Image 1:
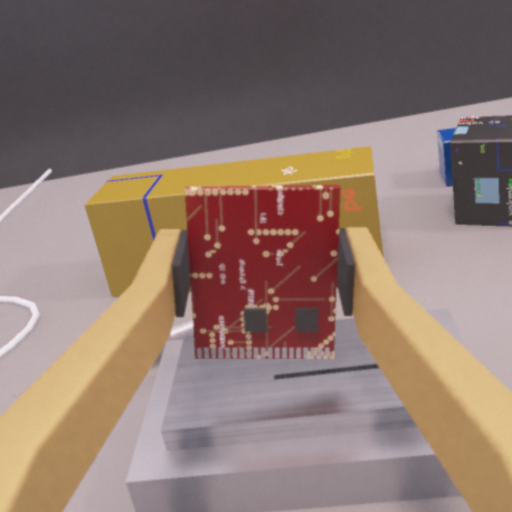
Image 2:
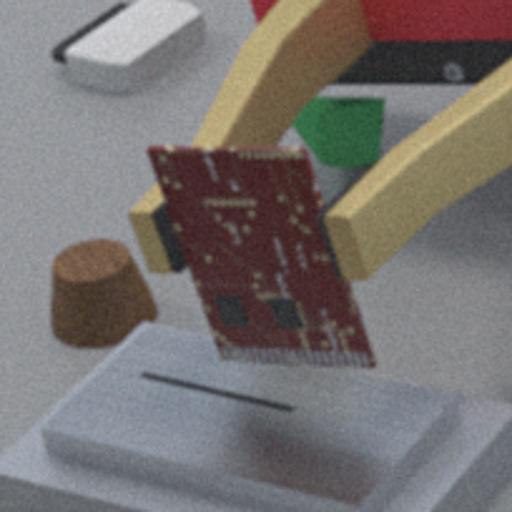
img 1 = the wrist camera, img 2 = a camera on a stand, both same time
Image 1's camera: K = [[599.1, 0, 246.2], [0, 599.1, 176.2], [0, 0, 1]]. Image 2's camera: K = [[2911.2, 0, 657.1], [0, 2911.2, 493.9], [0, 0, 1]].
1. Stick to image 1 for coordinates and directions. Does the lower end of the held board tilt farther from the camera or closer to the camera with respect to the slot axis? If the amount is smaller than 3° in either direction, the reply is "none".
none
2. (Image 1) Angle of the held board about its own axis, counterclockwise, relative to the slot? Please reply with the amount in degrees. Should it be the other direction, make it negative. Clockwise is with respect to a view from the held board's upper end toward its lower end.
2
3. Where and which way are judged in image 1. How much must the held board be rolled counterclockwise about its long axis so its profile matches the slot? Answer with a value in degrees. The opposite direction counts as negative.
-2
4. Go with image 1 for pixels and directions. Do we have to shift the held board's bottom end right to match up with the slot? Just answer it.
yes
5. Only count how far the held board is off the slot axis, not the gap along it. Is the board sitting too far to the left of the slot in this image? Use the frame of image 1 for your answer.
Yes
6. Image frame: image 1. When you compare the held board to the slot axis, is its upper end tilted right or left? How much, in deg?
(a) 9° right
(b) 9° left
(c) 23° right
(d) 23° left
a
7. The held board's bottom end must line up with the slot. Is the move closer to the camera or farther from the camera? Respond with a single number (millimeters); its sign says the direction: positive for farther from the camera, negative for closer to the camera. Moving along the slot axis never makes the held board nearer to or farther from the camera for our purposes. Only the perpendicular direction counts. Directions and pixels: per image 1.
1.8
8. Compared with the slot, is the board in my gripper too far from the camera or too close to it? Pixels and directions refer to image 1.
It's too close to the camera.
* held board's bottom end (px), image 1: [264, 357]
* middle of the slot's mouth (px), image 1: [341, 370]
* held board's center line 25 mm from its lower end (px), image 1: [263, 281]
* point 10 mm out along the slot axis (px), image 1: [336, 341]
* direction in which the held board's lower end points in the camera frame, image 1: [0.02, 0.93, 0.36]
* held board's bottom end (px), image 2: [298, 363]
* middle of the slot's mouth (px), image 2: [216, 391]
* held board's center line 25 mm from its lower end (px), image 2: [264, 263]
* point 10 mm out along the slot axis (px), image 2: [208, 354]
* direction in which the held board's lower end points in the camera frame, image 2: [0.22, 0.82, 0.53]
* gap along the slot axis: 10.1 mm
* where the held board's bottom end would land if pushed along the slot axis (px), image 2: [305, 401]
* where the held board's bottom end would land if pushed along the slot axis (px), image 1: [270, 385]
